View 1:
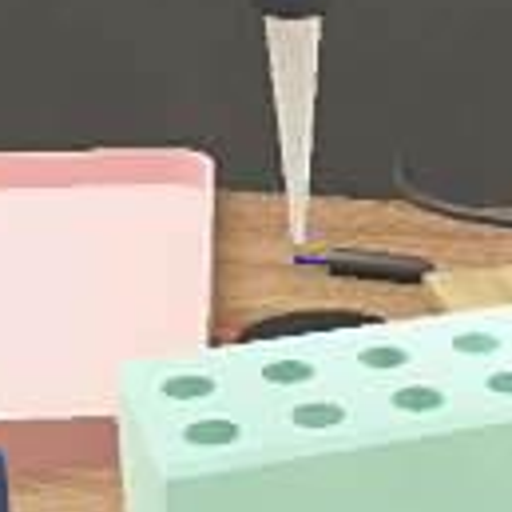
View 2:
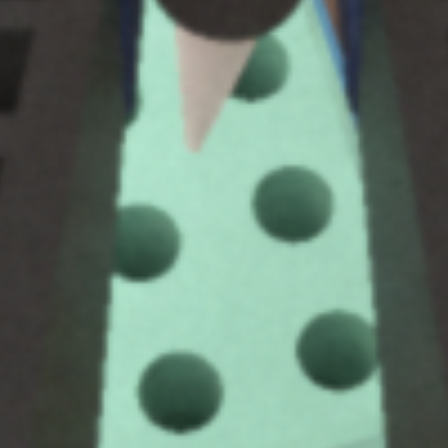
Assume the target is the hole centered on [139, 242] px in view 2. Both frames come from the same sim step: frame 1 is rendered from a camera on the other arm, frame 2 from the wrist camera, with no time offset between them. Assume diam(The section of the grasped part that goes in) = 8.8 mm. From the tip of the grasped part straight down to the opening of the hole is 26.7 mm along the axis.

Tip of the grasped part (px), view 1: [298, 242]
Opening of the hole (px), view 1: [287, 371]
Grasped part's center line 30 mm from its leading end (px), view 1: [294, 68]
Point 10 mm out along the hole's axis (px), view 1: [285, 319]
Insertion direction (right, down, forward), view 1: [-0.01, 0.91, 0.42]
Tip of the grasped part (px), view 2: [194, 144]
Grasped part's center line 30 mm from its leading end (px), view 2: [216, 21]
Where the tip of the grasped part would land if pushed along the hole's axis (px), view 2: [195, 221]
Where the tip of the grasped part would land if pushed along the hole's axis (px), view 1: [303, 386]
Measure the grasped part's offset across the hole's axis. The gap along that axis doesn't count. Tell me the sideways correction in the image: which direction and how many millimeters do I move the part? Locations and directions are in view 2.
Left, 6.5 mm
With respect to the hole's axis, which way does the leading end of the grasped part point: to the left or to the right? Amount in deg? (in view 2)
Left, 4°
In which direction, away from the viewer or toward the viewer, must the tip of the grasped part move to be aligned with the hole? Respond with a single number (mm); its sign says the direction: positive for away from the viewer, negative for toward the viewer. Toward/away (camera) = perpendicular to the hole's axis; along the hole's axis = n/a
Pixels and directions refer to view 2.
-2.1
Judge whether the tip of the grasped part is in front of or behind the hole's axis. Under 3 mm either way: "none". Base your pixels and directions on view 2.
none
